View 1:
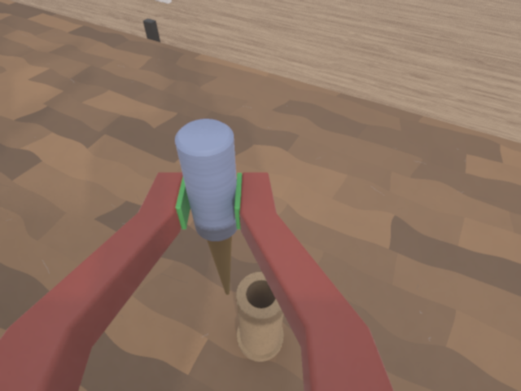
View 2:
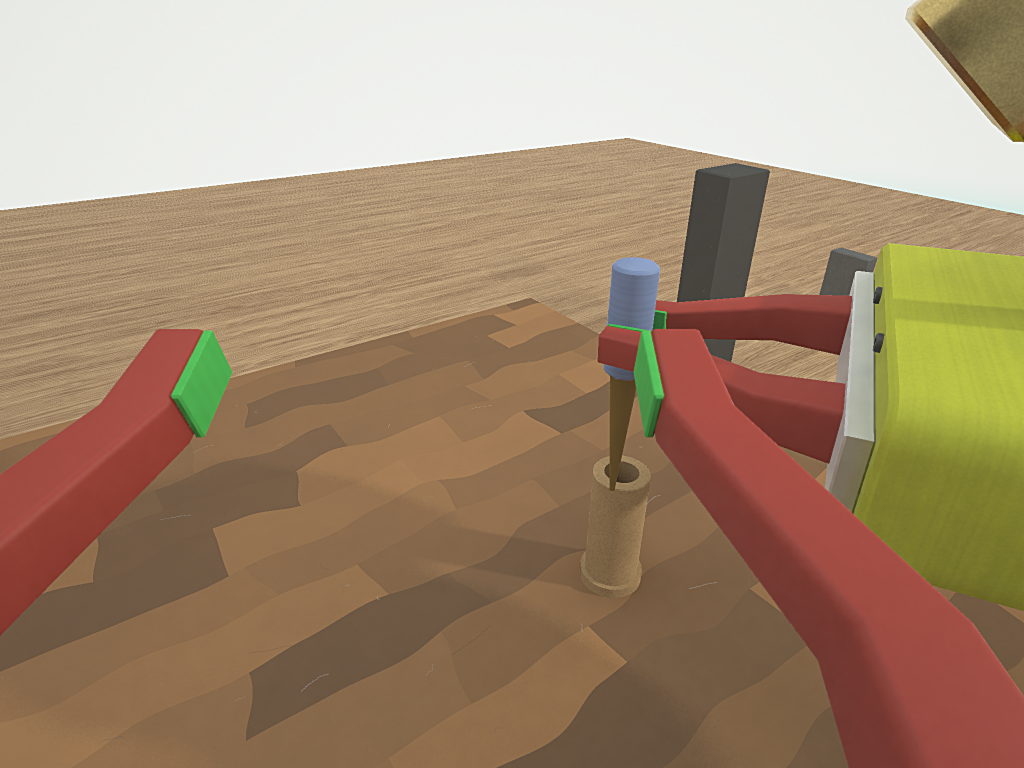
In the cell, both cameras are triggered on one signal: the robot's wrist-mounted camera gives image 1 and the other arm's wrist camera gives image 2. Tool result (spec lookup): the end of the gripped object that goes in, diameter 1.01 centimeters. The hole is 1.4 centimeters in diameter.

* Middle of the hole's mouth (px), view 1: (261, 293)
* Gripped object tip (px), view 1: (227, 292)
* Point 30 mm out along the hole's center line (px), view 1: (261, 259)
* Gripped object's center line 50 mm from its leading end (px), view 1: (217, 226)
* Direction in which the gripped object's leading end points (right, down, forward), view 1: [-0.01, 0.66, 0.75]
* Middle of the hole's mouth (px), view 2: (621, 471)
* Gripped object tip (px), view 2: (612, 489)
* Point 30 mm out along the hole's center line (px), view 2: (629, 408)
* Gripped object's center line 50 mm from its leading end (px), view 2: (624, 373)
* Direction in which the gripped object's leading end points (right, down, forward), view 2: [-0.01, 0.87, 0.50]
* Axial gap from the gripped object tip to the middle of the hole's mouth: 3 mm
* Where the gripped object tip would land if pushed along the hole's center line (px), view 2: (611, 494)
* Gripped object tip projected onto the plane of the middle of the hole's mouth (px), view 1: (227, 295)

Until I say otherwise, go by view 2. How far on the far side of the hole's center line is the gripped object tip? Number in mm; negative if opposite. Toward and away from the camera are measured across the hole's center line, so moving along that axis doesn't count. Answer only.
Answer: -15

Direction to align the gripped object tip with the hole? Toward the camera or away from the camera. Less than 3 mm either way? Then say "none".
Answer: Away

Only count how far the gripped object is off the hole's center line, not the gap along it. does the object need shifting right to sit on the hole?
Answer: yes

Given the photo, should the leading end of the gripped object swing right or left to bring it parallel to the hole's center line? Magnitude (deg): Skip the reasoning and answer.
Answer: 0 deg
